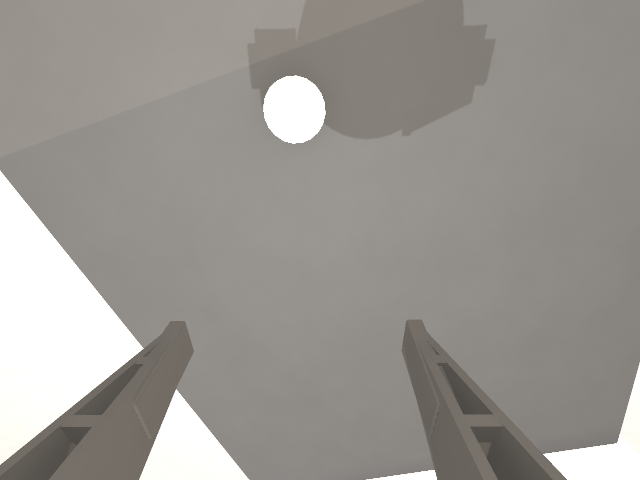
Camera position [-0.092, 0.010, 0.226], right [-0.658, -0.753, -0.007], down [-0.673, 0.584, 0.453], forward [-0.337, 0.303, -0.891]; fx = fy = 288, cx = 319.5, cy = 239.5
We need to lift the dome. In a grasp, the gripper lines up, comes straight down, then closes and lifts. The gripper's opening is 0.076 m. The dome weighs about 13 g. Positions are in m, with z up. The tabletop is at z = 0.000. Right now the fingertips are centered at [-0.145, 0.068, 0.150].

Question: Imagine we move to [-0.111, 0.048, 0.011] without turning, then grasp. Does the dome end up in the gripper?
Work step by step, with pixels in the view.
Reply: Open fingertips: [247, 153] and [351, 152]
Their height above the table: 0.011 m
Way in: clear.
Between the pads: nothing. They close 0.002 m to the side of it.
Answer: No

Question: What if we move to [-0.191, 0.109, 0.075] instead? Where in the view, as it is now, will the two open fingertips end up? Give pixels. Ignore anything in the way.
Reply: [252, 320] and [363, 320]

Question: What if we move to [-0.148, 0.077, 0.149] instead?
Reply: [182, 352] and [386, 351]

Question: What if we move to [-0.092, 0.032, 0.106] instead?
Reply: [183, 135] and [375, 132]

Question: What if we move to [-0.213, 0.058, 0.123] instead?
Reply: [332, 361] and [482, 361]
